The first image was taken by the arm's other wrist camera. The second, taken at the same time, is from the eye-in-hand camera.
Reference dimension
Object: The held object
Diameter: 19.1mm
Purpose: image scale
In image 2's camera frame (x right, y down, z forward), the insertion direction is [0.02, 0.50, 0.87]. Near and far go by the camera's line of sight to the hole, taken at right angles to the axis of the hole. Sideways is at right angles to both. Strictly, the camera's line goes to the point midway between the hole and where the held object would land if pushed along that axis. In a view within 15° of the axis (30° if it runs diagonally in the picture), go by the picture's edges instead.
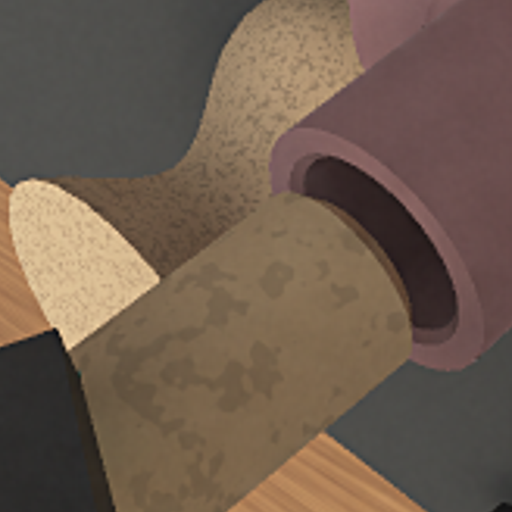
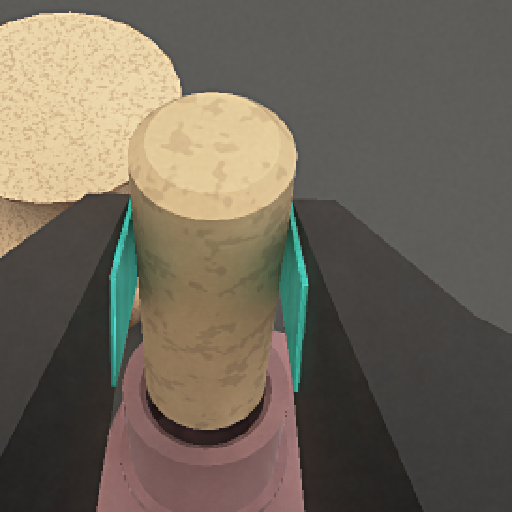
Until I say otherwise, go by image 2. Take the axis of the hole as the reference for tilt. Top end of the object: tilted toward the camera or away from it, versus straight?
Away
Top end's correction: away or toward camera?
toward
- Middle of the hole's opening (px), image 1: (370, 249)
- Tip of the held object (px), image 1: (352, 266)
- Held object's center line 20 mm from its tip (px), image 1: (194, 391)
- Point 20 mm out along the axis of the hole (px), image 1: (219, 374)
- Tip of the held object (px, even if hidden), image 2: (205, 381)
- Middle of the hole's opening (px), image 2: (205, 387)
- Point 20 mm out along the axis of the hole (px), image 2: (207, 327)
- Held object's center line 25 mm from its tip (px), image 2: (208, 295)
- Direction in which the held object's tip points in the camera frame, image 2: [0.02, 0.53, 0.85]
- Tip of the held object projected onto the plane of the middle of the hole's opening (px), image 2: (205, 388)
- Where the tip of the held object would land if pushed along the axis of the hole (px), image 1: (371, 250)
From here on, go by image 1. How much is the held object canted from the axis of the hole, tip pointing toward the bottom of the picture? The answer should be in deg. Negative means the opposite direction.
1
